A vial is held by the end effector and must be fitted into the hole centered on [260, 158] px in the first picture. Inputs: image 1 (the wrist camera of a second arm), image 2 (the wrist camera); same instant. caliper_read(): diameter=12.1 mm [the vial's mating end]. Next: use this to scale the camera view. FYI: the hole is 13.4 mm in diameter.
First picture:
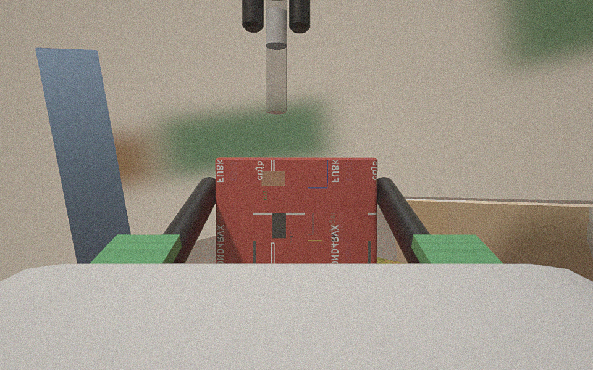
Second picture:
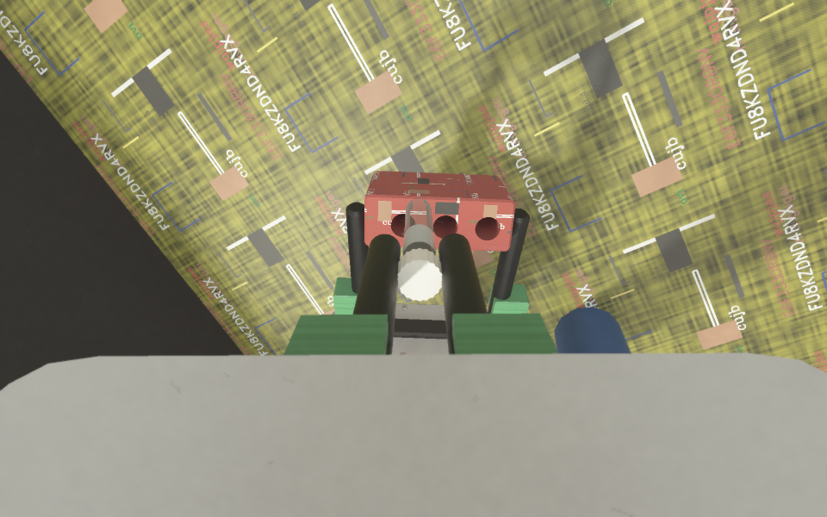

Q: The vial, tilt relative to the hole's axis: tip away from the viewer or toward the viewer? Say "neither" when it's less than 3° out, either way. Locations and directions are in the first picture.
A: neither
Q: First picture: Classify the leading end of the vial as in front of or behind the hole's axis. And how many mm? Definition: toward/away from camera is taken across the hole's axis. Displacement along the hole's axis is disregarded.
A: 17.0 mm behind
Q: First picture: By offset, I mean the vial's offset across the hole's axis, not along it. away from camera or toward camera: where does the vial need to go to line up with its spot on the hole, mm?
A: toward camera, 17.0 mm
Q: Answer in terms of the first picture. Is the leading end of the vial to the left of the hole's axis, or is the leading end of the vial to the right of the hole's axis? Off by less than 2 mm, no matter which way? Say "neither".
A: Right
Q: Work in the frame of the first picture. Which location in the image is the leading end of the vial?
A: [276, 112]
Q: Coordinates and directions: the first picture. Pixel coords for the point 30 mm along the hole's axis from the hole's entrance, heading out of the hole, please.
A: [259, 100]
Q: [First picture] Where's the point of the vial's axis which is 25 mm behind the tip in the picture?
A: [276, 68]
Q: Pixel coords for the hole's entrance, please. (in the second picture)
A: [403, 225]
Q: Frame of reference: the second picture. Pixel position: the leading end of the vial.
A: [418, 210]
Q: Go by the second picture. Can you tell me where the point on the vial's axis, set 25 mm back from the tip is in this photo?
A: [418, 228]
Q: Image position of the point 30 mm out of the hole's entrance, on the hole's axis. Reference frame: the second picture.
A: [401, 246]
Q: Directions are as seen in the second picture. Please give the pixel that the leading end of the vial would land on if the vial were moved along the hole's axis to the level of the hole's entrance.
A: [418, 194]
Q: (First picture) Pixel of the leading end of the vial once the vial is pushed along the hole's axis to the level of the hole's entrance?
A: [276, 160]
